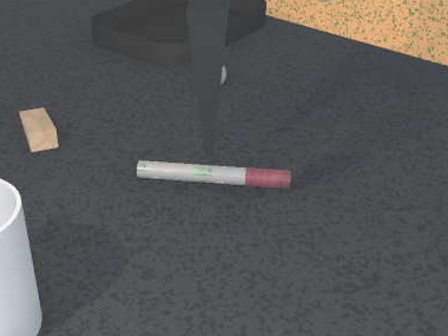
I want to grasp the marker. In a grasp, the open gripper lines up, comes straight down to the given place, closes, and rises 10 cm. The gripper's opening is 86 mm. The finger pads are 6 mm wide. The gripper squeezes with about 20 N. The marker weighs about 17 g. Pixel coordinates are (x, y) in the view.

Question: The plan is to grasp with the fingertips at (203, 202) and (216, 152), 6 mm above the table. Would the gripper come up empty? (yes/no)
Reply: no
